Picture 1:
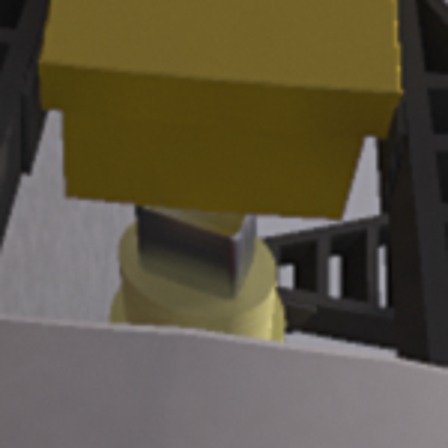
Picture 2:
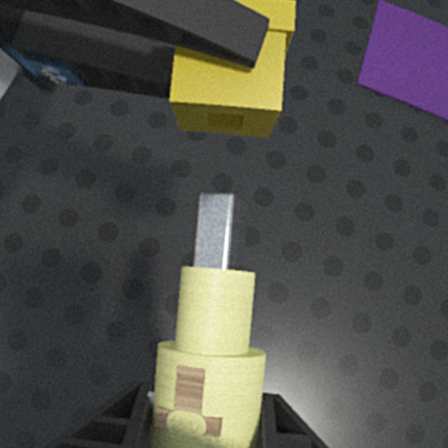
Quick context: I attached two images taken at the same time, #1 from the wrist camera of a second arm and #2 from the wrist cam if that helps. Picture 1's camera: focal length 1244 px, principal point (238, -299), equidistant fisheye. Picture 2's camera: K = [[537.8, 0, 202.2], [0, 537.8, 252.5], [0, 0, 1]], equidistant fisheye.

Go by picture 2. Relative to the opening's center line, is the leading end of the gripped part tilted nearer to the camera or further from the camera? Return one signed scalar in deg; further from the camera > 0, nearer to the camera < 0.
3

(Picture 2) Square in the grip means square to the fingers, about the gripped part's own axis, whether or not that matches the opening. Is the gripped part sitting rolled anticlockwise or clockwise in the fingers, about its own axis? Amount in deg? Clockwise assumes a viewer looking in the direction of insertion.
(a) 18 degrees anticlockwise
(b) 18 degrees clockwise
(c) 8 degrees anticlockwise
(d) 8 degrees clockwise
a

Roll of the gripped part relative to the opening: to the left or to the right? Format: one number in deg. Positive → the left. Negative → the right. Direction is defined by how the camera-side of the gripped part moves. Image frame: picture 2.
18

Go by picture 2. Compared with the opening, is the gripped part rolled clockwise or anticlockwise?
Anticlockwise

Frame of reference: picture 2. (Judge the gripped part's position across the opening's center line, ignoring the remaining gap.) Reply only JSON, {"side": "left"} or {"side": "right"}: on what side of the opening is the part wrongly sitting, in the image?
{"side": "right"}

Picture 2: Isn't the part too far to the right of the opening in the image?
Yes

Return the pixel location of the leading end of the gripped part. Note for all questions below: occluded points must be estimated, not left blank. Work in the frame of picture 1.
(196, 196)

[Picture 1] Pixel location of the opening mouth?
(209, 123)

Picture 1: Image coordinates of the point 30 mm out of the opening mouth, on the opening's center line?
(193, 260)

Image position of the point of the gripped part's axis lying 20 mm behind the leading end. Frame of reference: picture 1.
(196, 277)

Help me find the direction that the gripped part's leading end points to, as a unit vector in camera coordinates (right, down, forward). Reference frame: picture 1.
[0.03, -0.82, -0.58]

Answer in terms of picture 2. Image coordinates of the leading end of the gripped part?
(225, 198)

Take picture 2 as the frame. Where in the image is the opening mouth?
(224, 121)

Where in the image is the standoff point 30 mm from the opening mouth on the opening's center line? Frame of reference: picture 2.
(213, 255)

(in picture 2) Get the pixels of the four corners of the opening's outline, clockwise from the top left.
(205, 112), (244, 115), (242, 129), (207, 126)

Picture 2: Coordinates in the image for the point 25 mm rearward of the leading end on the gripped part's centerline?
(215, 312)

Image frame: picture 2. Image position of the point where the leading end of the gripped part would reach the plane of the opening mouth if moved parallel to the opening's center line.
(231, 122)

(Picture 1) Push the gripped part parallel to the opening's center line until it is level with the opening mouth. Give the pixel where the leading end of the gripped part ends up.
(206, 111)
